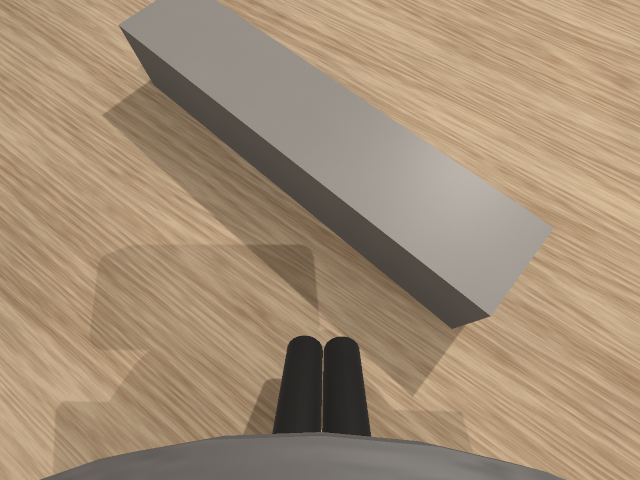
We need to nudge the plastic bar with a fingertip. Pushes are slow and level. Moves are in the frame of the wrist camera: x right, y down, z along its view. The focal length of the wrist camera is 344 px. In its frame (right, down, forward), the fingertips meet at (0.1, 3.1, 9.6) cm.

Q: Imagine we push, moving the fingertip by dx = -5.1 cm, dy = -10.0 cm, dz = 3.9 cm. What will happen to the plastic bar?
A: It slides, and turns clockwise by about 10° (seen from above).

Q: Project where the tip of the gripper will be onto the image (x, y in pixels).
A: (191, 63)

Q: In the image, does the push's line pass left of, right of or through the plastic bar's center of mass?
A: Left of it
